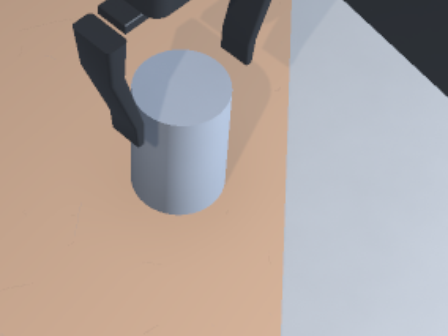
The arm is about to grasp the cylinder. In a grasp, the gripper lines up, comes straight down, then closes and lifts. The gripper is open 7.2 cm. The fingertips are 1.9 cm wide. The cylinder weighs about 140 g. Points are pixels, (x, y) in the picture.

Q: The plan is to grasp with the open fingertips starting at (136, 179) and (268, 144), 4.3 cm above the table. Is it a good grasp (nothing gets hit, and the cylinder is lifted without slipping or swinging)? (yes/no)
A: no
